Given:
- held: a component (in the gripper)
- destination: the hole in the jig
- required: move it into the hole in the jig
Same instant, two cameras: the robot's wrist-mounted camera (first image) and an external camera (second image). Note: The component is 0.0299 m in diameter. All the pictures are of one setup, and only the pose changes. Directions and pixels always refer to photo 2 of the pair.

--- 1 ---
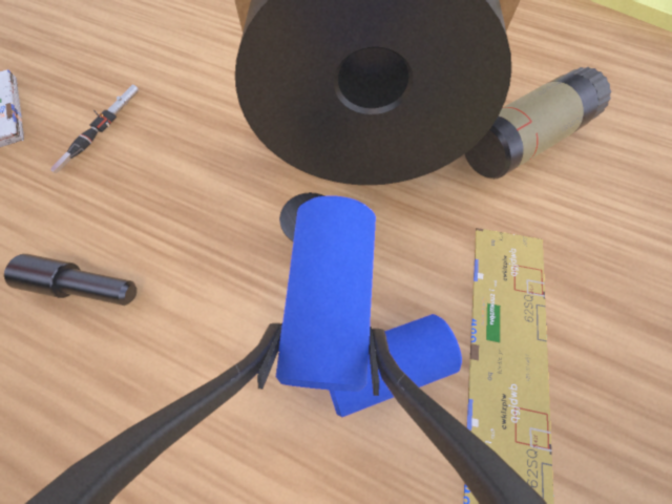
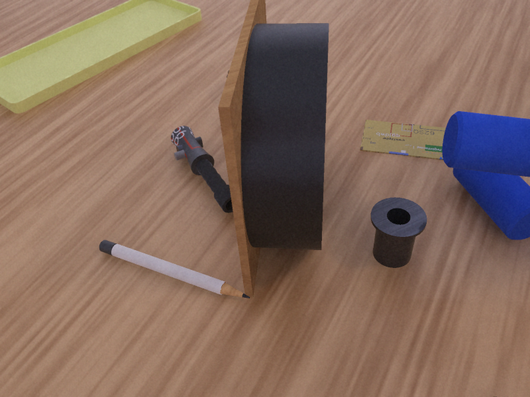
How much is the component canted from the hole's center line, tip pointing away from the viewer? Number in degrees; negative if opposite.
-1.8
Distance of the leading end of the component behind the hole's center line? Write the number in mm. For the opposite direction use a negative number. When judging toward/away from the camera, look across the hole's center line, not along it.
-8.2
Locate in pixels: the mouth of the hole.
(325, 117)
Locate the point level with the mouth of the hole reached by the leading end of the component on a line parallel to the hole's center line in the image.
(325, 136)
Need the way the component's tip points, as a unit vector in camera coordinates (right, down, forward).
[-0.99, -0.13, 0.07]

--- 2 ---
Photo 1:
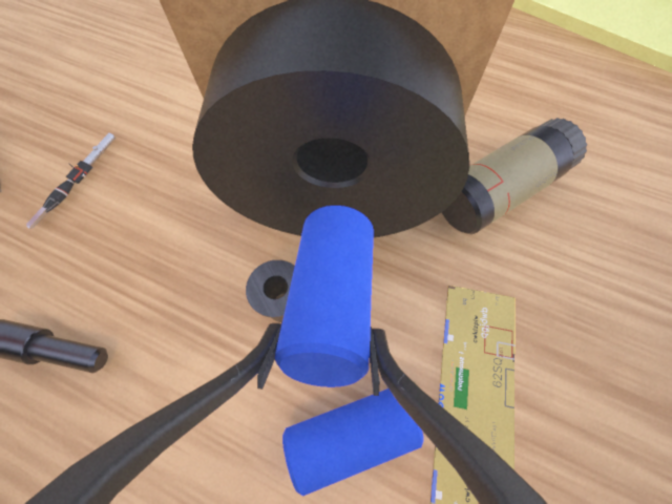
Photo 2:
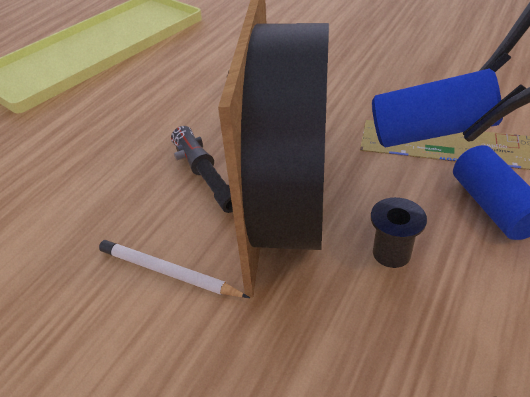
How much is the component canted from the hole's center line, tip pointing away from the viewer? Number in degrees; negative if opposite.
12.4
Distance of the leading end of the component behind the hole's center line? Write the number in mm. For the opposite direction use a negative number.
7.1
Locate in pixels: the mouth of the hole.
(325, 117)
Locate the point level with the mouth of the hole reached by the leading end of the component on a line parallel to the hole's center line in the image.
(325, 121)
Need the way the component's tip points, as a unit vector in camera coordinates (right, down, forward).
[-0.92, 0.16, 0.35]

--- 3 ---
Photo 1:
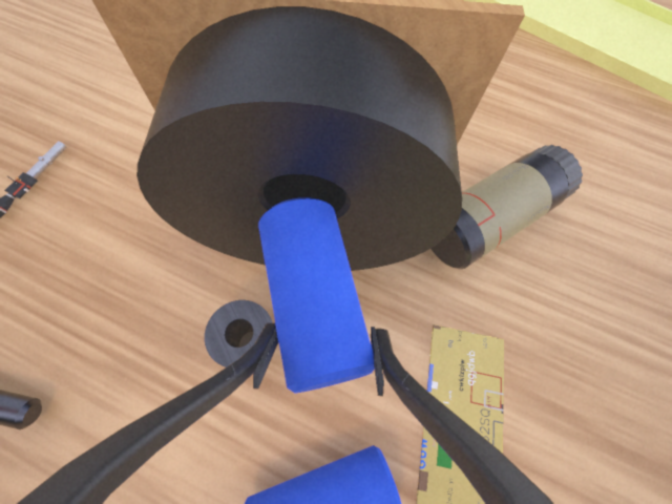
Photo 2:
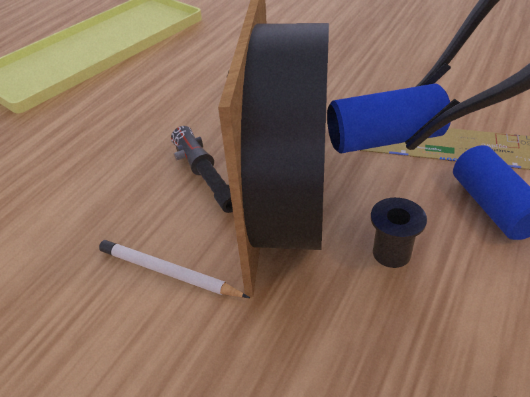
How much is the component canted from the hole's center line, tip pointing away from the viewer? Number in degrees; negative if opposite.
-13.2
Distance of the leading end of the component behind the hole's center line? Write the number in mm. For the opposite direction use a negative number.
0.2
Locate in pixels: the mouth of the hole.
(325, 117)
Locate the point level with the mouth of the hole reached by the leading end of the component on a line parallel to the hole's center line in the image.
(325, 127)
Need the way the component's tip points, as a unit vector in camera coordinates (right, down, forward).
[-0.98, 0.18, -0.08]
